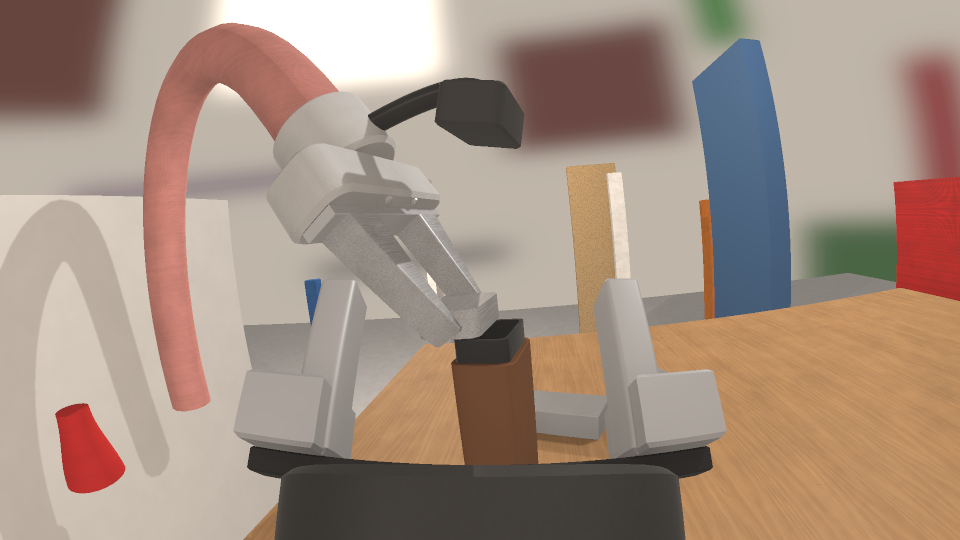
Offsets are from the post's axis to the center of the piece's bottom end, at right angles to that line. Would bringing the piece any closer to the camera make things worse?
No
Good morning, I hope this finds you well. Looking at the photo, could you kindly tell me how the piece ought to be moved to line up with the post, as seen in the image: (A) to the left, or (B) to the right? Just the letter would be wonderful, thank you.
B
